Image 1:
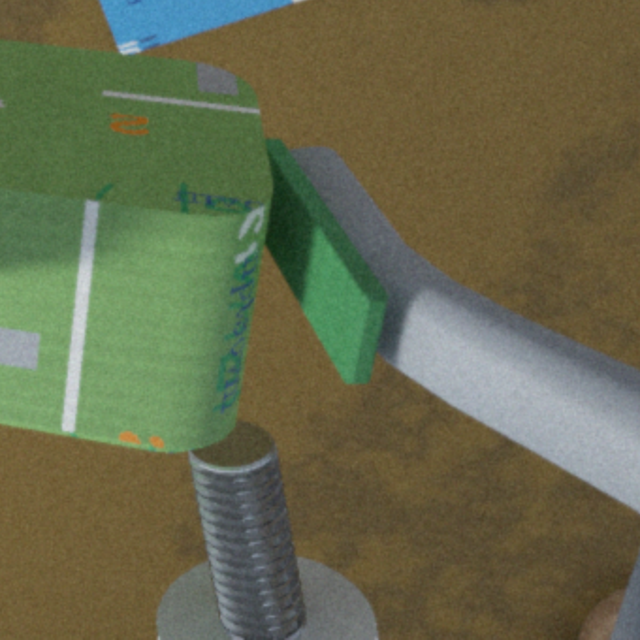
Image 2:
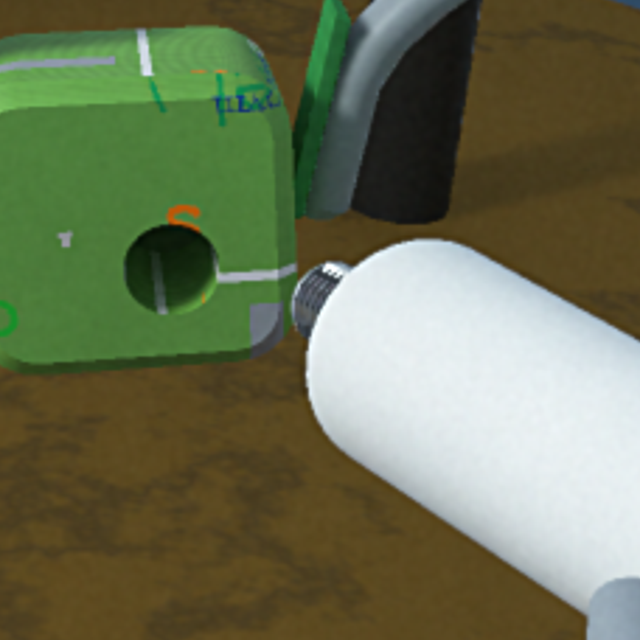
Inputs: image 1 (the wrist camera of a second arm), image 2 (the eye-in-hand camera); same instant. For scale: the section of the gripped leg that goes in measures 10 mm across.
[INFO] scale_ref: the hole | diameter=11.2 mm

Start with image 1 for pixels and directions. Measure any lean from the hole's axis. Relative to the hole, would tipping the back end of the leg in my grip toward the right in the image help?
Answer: No

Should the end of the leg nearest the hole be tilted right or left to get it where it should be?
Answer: right

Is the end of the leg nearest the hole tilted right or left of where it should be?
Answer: left

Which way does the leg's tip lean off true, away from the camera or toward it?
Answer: Away

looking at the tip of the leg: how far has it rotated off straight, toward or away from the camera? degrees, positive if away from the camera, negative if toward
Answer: +3°

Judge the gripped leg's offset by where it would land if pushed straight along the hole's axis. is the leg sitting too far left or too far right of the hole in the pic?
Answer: too far right

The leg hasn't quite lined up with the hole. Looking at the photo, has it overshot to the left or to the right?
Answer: It has overshot to the right.

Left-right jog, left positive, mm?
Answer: 16.8 mm
